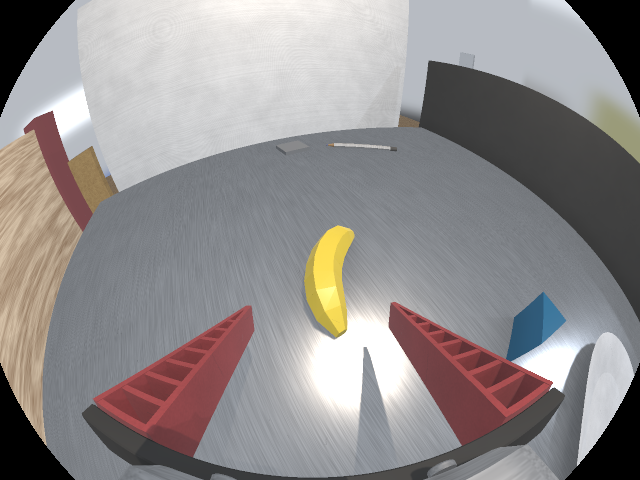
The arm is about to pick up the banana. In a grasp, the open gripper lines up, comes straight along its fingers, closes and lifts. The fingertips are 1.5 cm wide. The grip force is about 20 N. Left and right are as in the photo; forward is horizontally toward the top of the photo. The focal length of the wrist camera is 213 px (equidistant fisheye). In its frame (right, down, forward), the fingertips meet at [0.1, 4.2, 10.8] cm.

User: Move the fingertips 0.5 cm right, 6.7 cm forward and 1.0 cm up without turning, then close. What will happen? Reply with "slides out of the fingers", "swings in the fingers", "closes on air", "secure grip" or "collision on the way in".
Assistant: closes on air

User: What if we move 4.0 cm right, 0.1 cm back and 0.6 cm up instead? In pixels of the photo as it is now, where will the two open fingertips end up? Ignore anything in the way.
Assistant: [327, 318] and [454, 304]

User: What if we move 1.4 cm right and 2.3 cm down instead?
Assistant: [283, 334] and [399, 328]
